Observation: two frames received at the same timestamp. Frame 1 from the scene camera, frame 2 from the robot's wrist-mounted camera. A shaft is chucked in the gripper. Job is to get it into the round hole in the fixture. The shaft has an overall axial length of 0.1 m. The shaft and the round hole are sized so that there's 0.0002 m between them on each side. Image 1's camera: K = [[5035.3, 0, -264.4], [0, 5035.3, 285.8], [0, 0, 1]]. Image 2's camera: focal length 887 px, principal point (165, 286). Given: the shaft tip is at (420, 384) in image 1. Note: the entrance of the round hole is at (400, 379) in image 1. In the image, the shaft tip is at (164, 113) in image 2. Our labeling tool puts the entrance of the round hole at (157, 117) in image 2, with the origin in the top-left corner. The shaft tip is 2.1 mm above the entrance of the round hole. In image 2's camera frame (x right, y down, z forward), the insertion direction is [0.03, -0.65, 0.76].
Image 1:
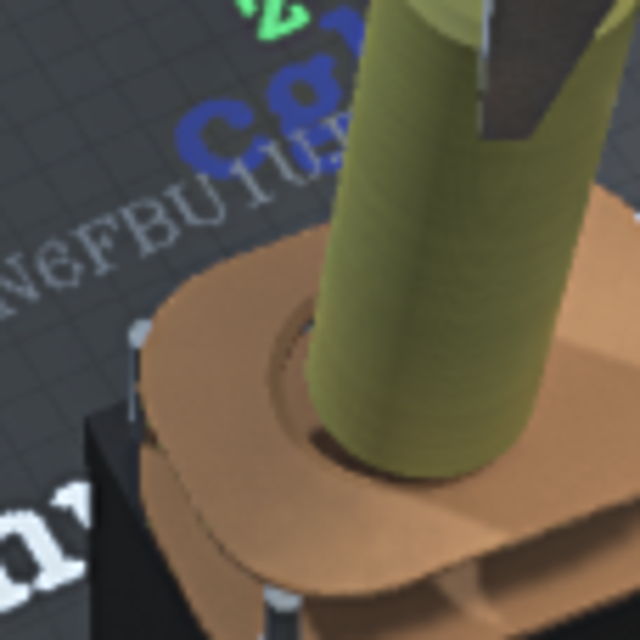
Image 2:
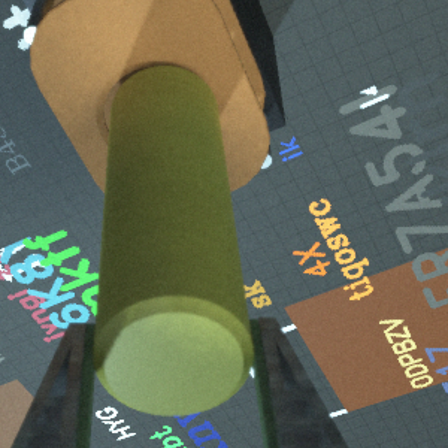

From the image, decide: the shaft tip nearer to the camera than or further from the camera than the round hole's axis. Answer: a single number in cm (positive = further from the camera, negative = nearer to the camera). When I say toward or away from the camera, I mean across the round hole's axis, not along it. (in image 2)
-0.25
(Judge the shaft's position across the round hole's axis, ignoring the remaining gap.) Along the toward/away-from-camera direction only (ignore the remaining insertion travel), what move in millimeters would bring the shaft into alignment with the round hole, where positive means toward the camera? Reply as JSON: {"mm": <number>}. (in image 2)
{"mm": -2.5}
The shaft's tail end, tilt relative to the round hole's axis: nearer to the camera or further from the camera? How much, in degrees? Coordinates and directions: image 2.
4 degrees nearer
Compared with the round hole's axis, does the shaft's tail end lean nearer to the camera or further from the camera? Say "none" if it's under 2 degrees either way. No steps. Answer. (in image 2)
nearer
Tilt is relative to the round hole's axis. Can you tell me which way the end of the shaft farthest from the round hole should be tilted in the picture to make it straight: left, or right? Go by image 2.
Left
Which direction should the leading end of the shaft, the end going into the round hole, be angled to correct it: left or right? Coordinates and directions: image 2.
right
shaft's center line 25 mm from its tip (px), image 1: (442, 283)
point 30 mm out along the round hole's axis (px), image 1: (410, 247)
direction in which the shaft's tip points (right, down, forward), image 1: [0.01, 0.50, 0.86]
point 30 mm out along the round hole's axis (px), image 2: (152, 179)
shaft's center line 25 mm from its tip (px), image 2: (166, 159)
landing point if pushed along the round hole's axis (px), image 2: (164, 109)
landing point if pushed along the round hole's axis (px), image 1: (419, 393)
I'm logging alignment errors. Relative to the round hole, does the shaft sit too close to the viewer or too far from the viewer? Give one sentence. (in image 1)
It sits too close to the viewer.
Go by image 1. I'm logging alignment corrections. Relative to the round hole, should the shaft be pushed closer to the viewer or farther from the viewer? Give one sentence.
It should be pushed farther from the viewer.
